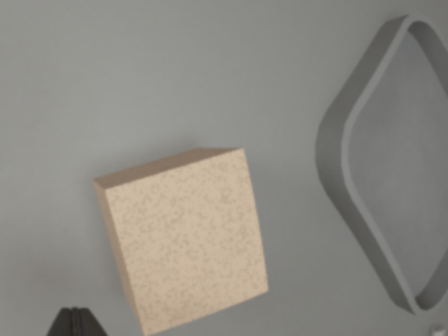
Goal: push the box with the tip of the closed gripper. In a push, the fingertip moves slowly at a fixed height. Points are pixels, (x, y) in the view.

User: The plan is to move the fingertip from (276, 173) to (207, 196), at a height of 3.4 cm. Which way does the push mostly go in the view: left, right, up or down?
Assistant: left

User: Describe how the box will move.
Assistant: It slides, and turns counterclockwise by about 15° (seen from above).
